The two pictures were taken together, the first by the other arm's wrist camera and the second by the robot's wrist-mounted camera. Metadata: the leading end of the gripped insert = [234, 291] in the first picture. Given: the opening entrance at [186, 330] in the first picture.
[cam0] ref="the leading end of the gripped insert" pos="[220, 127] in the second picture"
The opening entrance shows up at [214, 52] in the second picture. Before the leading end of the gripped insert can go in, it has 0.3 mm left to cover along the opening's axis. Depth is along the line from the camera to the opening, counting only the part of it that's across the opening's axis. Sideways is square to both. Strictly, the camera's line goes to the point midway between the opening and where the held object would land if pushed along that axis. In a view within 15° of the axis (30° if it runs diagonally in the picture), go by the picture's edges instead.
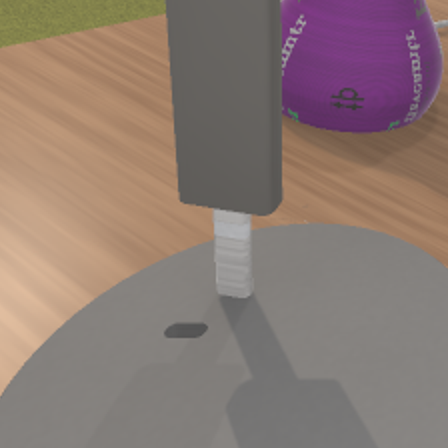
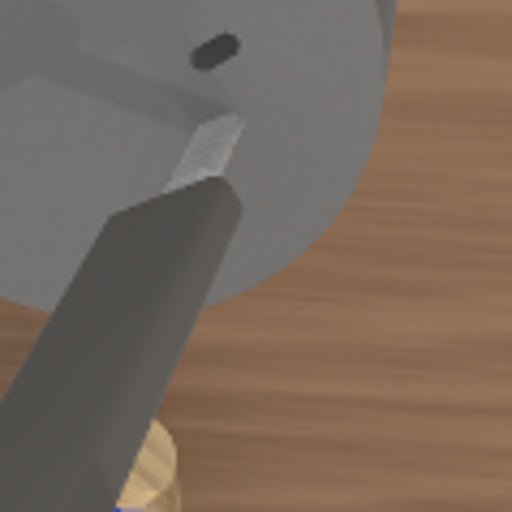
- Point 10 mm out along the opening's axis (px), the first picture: [168, 239]
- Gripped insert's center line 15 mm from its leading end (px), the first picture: [230, 160]
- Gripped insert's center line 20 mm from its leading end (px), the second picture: [125, 313]
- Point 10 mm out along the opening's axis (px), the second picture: [185, 122]
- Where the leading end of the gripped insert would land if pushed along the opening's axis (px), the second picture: [221, 125]
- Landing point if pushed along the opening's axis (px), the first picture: [235, 293]
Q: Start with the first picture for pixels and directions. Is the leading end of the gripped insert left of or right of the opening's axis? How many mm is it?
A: 5 mm right
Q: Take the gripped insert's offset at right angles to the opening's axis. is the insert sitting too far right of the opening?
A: yes
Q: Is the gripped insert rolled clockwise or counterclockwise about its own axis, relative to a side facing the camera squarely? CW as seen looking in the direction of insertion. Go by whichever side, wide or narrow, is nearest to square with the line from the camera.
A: Clockwise
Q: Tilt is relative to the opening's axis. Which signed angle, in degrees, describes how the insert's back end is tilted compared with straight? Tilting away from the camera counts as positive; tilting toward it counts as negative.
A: -3°
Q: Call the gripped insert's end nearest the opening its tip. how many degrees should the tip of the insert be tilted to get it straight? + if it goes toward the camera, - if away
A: +3°
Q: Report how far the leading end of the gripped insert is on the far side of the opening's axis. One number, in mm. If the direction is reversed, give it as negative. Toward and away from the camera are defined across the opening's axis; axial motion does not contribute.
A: 3
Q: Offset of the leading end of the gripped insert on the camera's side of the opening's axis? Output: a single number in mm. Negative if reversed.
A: -3
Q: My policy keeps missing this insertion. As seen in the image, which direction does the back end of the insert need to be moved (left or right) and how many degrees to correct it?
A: Left, 5 degrees
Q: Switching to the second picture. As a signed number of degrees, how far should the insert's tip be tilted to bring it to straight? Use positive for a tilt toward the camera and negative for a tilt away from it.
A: -4°
